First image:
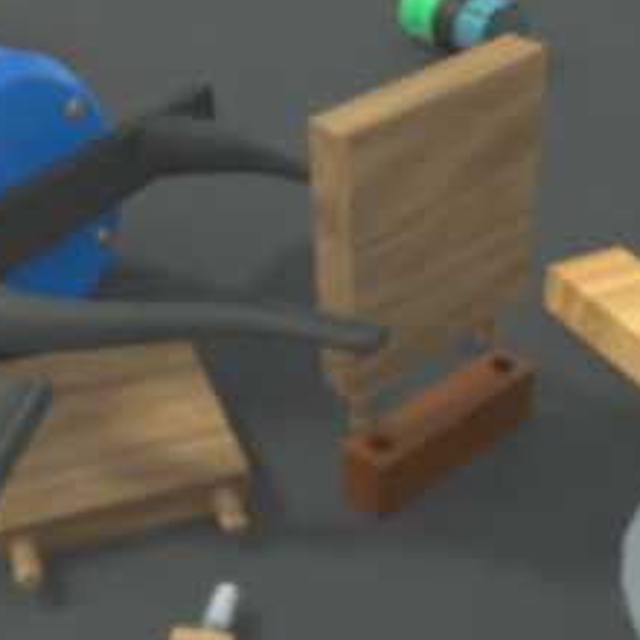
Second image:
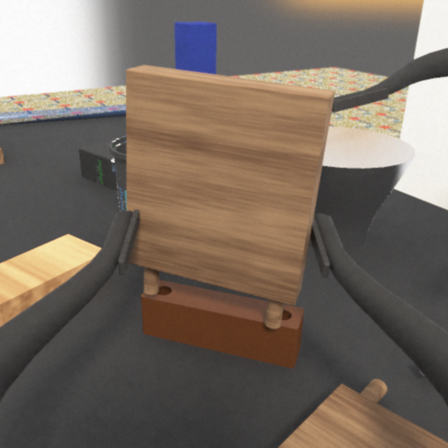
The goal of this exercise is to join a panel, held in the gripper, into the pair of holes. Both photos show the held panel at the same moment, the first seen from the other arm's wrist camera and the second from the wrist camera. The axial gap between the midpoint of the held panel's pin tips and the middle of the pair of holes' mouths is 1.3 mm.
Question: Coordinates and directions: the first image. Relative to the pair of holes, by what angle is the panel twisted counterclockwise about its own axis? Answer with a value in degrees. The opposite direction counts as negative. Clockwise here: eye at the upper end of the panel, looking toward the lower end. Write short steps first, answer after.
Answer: Across its lower end, its midline runs from (421, 378) to (436, 387)
Matched to the pair of holes, that would run from (420, 378) to (436, 387)
So it's rolled about 1° clockwise
Answer: -1

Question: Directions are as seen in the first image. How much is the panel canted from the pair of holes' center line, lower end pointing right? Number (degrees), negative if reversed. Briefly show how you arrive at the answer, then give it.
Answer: Lower end at (428, 382)
50 mm back along its center line: (433, 170)
If it were straight, that would be at (440, 164)
The difference has a component of 7.0 px left
At about 5.44 px/mm, that's 7.0 / 5.44 = 1.3 mm
Its upper end leans asin(1.3 / 50) = 1° that way, so its lower end points right
Answer: 1

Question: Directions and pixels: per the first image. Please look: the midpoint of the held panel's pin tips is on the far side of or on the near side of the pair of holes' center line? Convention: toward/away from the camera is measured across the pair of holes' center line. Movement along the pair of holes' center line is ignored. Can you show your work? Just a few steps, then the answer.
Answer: The first image: lower end at (428, 382), pair of holes at (444, 402)
The second image: lower end at (209, 308), pair of holes at (221, 302)
Let g be the gap along the axis, d the offset away from the first image's camera, and s the offset to the right in the first image
s ≈ -3.6 mm
In the first image it looks 4.1 mm out along the axis: 0.8 g + 0.6 d + 0.01 s = 4.1
In the second image it looks -3.4 mm across the axis (right is positive): -0.93 d - 0.37 s = -3.4
Solving: g = 1.4 mm, d = 5.1 mm
Answer: far side

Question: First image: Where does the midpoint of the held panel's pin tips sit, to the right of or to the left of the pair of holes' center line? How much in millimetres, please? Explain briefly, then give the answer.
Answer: Lower end at (428, 382), pair of holes at (444, 402)
Gap along the axis ≈ 1.3 mm
Pushed straight in, it lands at (428, 387)
Its miss has a component of 16.7 px left
Scale that way ≈ 4.71 px/mm
Offset = 16.7 / 4.71 = 3.5 mm
Answer: 3.5 mm left

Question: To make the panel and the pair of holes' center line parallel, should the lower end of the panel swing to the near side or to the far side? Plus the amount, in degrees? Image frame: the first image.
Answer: 3° to the near side

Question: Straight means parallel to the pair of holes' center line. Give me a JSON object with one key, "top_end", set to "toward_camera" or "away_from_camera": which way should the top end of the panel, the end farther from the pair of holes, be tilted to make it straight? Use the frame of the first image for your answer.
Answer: {"top_end": "away_from_camera"}

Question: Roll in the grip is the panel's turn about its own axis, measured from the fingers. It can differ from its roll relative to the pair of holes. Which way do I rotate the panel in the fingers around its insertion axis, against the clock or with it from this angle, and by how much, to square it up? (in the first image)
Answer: Against the clock, 20°

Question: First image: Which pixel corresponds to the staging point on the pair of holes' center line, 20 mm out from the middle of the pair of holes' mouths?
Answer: (449, 322)

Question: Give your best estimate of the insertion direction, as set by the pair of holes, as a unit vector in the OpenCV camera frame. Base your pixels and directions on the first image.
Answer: [-0.01, 0.79, 0.61]

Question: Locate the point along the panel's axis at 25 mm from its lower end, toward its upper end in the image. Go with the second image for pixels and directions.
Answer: (215, 234)

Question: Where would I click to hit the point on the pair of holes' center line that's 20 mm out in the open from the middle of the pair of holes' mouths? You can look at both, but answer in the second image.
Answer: (222, 245)

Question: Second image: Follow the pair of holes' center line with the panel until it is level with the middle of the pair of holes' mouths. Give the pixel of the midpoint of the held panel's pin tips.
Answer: (209, 311)
